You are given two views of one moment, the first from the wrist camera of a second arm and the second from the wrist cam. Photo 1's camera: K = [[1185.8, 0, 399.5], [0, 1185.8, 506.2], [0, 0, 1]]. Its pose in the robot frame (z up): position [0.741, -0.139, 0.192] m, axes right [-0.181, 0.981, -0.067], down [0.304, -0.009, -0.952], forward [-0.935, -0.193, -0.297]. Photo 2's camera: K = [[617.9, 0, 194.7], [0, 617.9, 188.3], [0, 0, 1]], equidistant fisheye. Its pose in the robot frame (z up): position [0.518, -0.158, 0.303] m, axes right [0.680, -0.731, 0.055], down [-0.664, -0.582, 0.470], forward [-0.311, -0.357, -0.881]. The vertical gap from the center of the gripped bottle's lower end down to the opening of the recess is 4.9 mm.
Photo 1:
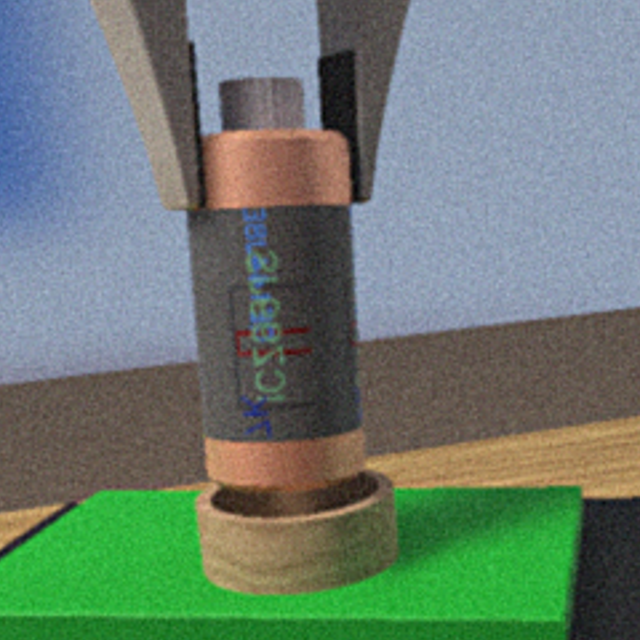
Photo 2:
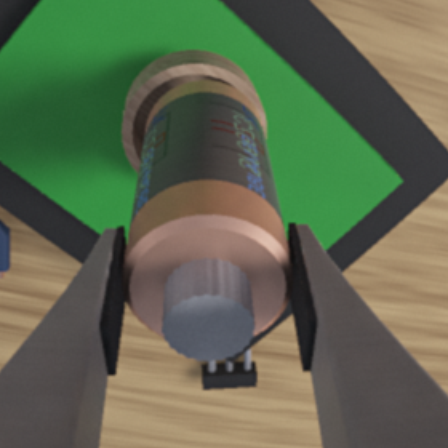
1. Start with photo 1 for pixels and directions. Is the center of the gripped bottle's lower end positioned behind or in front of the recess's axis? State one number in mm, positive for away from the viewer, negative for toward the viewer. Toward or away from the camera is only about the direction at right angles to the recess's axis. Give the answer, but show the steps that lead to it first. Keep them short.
Photo 1: leading end at [287, 477], recess at [295, 491]
Photo 2: leading end at [204, 132], recess at [194, 133]
Let g be the gap along the axis, d the offset away from photo 1's camera, and s the offset to the right in photo 1
s ≈ -1.5 mm
In photo 1 it looks 3.7 mm out along the axis: 0.96 g + 0.28 d = 3.7
In photo 2 it looks 0.0 mm out along the axis: 0.39 g + 0.77 d - 0.5 s = 0.0
Solving: g = 4.9 mm, d = -3.4 mm
Final answer: -3.4
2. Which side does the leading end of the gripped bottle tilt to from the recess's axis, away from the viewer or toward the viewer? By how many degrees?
Toward, 4 degrees
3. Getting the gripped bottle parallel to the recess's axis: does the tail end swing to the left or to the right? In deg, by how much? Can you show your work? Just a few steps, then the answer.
Leading end at [287, 477]
50 mm back along its center line: [273, 272]
If it were straight, that would be at [267, 273]
The difference has a component of 6.4 px to the right
At about 4.23 px/mm, that's 6.4 / 4.23 = 1.5 mm
Its tail end leans asin(1.5 / 50) = 2° that way, so its leading end points to the left
Final answer: Left, 2 degrees
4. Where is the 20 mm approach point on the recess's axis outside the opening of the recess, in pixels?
[287, 414]
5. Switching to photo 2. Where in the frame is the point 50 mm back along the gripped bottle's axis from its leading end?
[206, 215]
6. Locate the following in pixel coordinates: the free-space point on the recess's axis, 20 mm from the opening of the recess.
[198, 158]
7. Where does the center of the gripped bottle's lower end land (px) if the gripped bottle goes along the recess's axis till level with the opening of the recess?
[203, 126]
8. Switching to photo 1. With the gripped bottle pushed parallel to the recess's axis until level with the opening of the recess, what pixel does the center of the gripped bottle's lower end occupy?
[289, 496]
